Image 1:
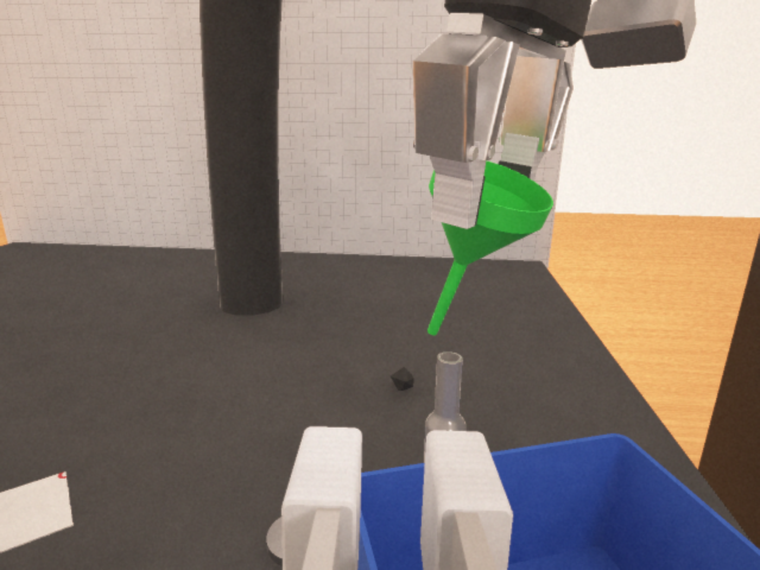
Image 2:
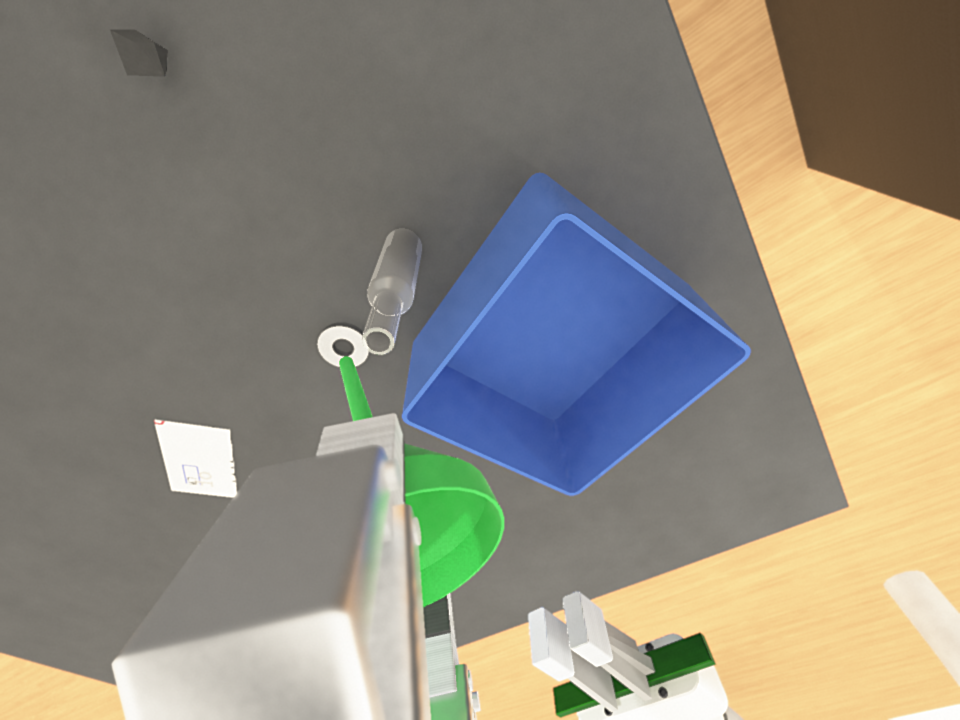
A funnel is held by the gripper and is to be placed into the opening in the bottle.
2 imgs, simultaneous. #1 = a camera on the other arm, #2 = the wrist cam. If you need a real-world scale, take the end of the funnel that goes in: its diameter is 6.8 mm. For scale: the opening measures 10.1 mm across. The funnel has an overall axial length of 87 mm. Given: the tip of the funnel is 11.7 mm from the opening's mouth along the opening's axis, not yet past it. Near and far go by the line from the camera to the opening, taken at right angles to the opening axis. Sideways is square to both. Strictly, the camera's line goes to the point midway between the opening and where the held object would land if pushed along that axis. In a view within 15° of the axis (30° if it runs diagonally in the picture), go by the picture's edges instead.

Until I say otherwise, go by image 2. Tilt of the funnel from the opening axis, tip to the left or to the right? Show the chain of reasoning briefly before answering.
Tip at (346, 362)
30 mm back along its center line: (360, 411)
If it were straight, that would be at (327, 414)
The difference has a component of 31.1 px to the right
At about 3.06 px/mm, that's 31.1 / 3.06 = 10.2 mm
Its tail end leans asin(10.2 / 30) = 20° that way, so its tip points to the left
So: Left

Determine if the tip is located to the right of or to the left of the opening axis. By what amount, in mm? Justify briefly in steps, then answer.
Tip at (346, 362), opening at (378, 341)
Gap along the axis ≈ 11.7 mm
Pushed straight in, it lands at (351, 345)
Its miss has a component of 23.9 px to the left
Scale that way ≈ 2.51 px/mm
Offset = 23.9 / 2.51 = 9.5 mm
So: Left, 9.5 mm

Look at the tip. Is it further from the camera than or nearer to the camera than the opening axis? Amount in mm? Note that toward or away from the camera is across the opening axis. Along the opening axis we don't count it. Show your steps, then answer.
Image 2: tip at (346, 362), opening at (378, 341)
Image 1: tip at (432, 331), opening at (449, 357)
Let g be the gap along the axis, d the offset away from image 2's camera, and s the offset to the right in image 2
s ≈ -9.5 mm
In image 2 it looks 10.8 mm out along the axis: 0.57 g + 0.82 d + 0.04 s = 10.8
In image 1 it looks 12.5 mm out along the axis: 0.89 g - 0.26 d - 0.37 s = 12.5
Solving: g = 11.7 mm, d = 5.5 mm
So: Further, 5.5 mm
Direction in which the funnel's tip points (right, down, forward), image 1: [-0.25, 0.80, 0.55]
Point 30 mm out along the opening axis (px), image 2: (365, 388)
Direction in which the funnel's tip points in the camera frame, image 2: [-0.39, -0.56, 0.73]
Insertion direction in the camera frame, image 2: [-0.04, -0.58, 0.81]
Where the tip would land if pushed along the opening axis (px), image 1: (431, 351)

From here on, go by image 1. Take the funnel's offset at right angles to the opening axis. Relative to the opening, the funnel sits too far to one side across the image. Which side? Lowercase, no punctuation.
left
